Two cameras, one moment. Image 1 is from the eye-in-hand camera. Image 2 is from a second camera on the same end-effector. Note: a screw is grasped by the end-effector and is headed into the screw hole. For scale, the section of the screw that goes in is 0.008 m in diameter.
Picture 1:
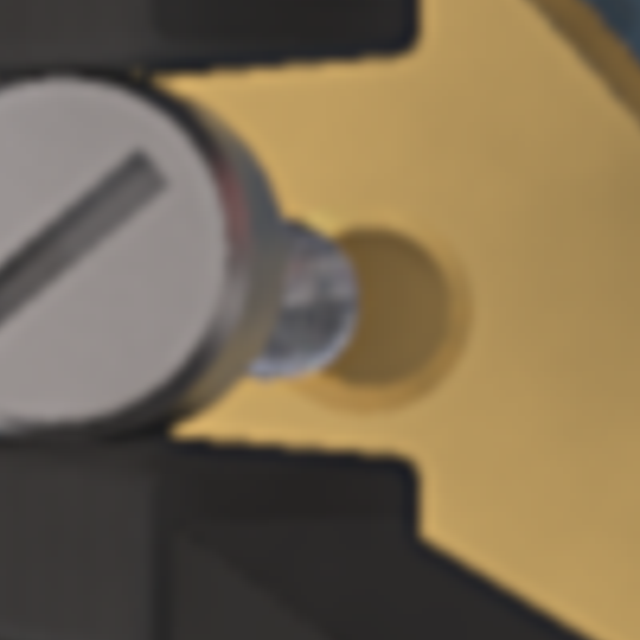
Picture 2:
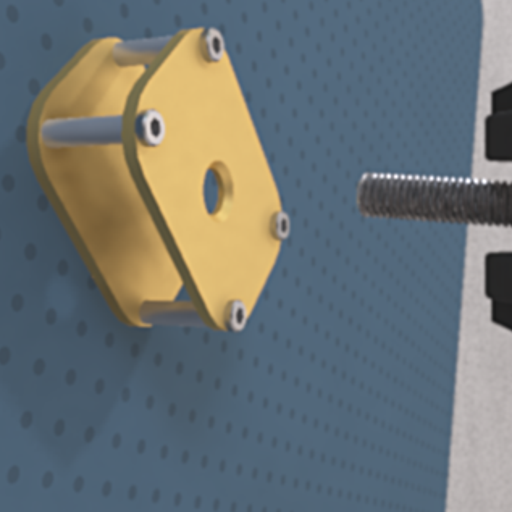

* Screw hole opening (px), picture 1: (361, 308)
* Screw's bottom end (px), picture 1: (277, 299)
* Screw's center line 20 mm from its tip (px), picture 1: (160, 273)
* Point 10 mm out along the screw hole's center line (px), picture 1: (317, 312)
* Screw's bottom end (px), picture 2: (364, 194)
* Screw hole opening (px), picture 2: (218, 191)
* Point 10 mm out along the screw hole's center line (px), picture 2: (265, 190)
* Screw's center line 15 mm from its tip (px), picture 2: (447, 200)
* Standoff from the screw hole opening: 31.1 mm
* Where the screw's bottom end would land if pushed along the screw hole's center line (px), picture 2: (210, 197)
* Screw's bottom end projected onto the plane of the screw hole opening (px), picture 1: (421, 286)

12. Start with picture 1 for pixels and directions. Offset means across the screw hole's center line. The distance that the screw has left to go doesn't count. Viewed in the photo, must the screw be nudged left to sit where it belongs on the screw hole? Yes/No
Yes

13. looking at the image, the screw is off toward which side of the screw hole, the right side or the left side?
the right side

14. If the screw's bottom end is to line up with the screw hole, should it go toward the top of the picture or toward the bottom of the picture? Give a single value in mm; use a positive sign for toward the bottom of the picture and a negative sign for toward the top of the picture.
+1.3

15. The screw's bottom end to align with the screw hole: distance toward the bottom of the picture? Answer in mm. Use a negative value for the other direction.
+1.3

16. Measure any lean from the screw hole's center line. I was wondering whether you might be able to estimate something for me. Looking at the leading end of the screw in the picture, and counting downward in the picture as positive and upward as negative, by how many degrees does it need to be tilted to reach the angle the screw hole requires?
-5°

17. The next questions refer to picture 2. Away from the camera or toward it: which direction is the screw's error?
Toward the camera.

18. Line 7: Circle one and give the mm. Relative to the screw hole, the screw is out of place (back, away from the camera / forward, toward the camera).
Forward, toward the camera, 3.3 mm
